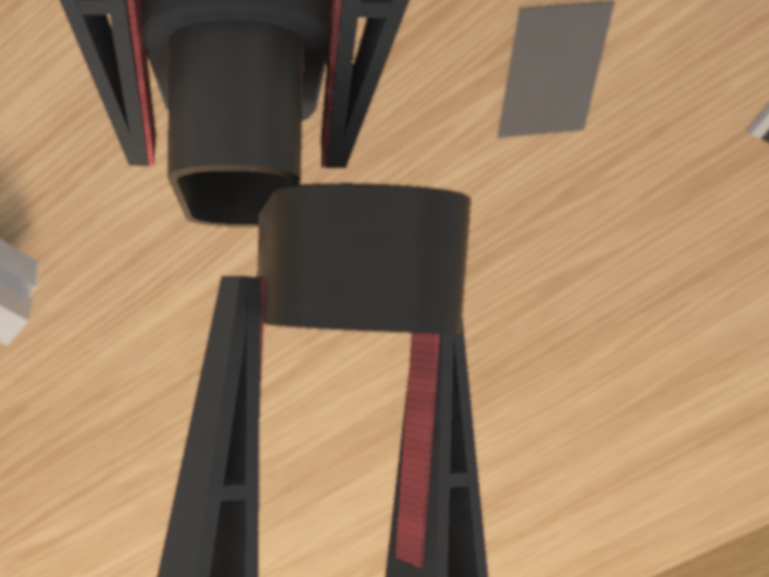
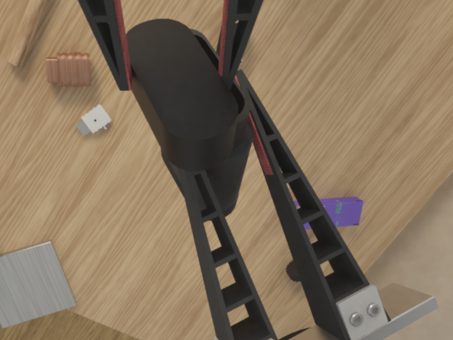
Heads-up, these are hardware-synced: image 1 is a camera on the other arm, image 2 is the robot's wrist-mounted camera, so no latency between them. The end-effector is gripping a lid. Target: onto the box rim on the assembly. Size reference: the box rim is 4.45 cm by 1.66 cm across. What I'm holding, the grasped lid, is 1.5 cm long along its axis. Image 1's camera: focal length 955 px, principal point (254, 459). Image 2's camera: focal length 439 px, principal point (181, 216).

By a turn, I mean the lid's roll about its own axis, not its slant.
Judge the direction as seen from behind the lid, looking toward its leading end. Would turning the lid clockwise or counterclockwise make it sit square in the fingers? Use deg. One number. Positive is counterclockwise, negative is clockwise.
-23
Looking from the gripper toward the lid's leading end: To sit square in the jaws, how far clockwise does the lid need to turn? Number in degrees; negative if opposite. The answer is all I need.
23
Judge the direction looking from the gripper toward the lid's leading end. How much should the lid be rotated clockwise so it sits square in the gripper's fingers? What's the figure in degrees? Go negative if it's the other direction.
23
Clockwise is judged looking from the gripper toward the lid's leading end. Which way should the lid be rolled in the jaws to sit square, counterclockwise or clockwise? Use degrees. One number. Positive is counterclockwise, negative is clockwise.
-23
